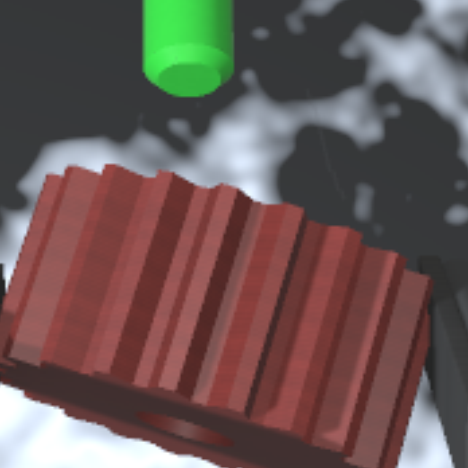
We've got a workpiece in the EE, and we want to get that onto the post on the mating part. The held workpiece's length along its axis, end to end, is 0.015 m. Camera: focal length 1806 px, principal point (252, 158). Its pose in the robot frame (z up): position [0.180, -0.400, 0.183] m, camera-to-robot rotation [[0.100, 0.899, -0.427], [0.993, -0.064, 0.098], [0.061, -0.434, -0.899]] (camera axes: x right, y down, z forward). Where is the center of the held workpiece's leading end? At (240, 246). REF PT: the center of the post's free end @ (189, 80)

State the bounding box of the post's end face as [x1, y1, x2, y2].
[157, 62, 220, 97]
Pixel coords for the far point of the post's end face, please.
(189, 97)
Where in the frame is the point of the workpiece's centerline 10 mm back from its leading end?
(202, 370)
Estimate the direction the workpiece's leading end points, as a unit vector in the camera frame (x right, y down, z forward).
[0.28, -0.92, 0.29]
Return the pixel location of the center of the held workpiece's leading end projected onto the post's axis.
(191, 257)
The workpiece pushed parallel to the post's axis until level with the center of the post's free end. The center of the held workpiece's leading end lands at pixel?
(236, 68)
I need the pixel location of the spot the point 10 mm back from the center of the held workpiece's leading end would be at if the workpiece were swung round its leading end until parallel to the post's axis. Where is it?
(243, 366)
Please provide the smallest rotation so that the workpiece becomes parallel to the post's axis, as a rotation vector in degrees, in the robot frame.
[-2, -14, 17]
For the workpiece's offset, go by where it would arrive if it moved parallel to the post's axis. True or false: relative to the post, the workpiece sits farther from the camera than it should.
False
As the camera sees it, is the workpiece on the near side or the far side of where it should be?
the near side
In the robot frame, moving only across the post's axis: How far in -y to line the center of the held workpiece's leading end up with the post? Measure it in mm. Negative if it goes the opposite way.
3.8
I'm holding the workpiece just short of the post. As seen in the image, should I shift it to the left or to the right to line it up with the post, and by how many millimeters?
To the left, 3.8 mm
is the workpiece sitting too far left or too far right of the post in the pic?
too far right
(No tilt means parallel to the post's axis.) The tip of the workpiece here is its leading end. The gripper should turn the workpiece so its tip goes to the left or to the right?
So the tip goes to the left.
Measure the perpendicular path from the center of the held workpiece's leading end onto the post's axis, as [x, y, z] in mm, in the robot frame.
[-0.2, -3.8, -1.7]
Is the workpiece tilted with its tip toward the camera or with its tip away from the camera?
It's tilted 13° with its tip toward the camera.
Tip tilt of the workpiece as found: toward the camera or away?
As found, the tip is tilted 13° toward the camera.
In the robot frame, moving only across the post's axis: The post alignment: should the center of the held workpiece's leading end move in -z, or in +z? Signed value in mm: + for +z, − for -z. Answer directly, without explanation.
-1.7
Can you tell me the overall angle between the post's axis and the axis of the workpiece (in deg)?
22°
